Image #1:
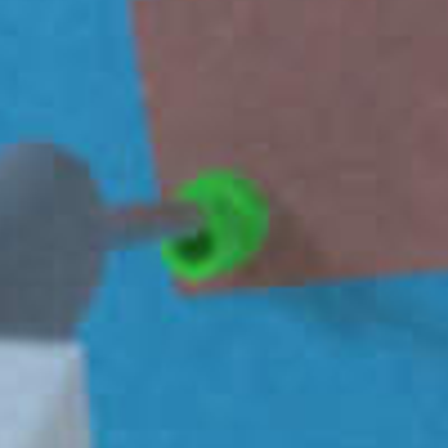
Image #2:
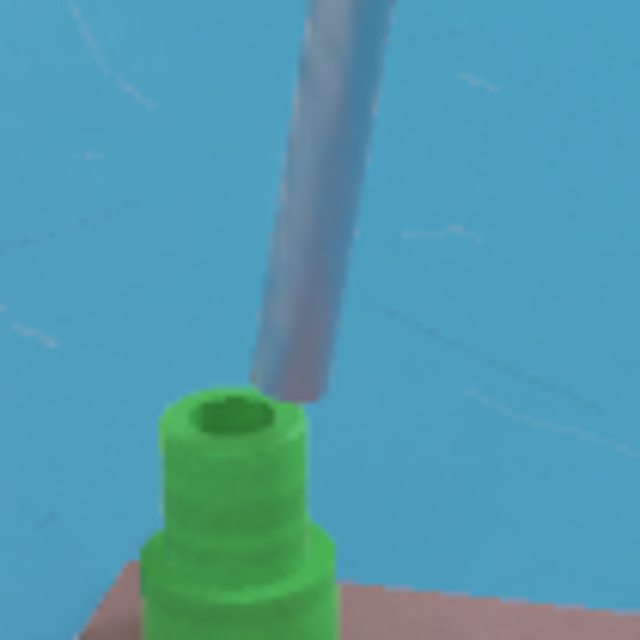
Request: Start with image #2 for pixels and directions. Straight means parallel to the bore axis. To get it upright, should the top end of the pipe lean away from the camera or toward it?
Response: away

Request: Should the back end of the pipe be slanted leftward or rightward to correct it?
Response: It should be slanted leftward.

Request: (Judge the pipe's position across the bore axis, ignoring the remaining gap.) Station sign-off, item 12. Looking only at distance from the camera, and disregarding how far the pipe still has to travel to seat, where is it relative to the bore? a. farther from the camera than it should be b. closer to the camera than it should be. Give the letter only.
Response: b

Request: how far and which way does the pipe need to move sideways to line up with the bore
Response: 4.5 mm left

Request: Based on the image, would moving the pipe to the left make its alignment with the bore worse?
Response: No

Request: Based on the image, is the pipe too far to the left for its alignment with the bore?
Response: No
